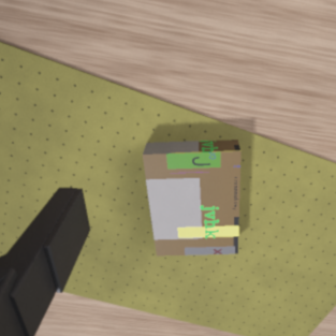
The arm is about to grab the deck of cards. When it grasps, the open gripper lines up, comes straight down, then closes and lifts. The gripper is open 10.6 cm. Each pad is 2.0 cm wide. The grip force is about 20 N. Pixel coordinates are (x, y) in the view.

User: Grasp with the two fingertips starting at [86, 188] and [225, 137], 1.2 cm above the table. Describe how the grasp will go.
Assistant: A finger hits the deck of cards on the way in.
